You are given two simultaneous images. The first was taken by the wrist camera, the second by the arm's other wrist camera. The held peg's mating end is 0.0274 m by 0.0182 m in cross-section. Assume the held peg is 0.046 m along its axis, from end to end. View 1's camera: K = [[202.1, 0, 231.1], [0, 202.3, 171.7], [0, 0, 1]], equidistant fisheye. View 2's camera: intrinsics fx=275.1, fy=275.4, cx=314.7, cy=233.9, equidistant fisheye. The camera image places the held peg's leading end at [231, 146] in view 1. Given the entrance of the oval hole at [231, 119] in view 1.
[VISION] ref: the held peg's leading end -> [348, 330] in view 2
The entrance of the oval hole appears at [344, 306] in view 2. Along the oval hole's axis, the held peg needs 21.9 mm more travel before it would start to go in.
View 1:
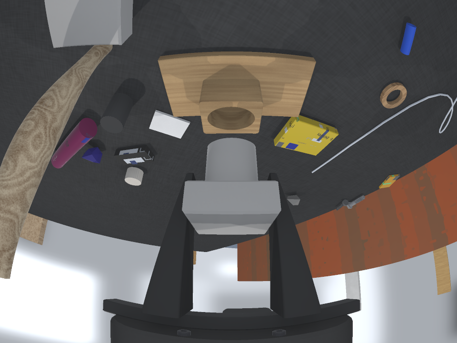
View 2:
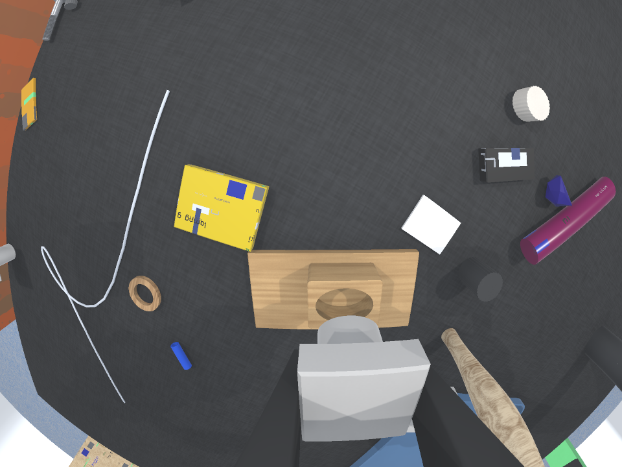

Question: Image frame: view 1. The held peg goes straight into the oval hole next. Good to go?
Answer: Yes. It's lined up and straight, so slide it straight in.
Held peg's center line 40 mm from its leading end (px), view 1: [231, 214]
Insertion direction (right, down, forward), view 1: [0.00, -0.87, 0.50]
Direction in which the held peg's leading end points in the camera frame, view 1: [0.00, -0.87, 0.50]
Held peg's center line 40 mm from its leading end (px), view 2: [358, 399]
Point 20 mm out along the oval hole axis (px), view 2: [348, 328]
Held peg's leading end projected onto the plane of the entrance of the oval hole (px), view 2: [344, 305]
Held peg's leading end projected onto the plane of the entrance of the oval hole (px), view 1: [231, 119]
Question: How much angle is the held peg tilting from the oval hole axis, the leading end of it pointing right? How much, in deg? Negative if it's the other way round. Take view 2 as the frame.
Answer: 0
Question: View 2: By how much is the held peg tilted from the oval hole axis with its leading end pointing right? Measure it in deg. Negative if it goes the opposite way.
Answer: 0
